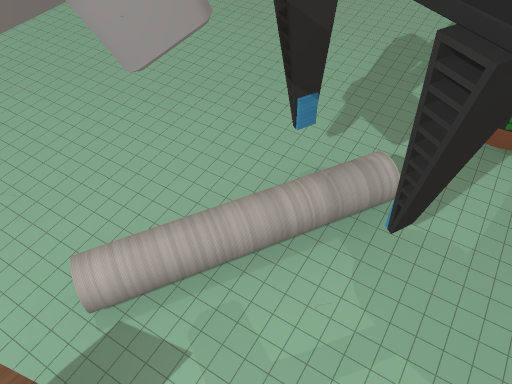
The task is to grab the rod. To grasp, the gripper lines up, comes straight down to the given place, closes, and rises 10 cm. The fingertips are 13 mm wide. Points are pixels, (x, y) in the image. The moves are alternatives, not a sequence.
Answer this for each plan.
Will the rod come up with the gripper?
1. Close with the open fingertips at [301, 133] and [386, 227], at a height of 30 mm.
No.
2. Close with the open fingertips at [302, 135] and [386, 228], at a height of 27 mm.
No.
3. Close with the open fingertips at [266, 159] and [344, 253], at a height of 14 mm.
Yes.
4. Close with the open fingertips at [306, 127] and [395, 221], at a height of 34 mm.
No.
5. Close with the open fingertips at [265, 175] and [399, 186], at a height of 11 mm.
No.
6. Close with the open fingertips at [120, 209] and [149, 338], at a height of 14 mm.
Yes.
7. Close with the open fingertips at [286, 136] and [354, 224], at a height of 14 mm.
Yes.
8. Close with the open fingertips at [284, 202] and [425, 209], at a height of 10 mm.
No.
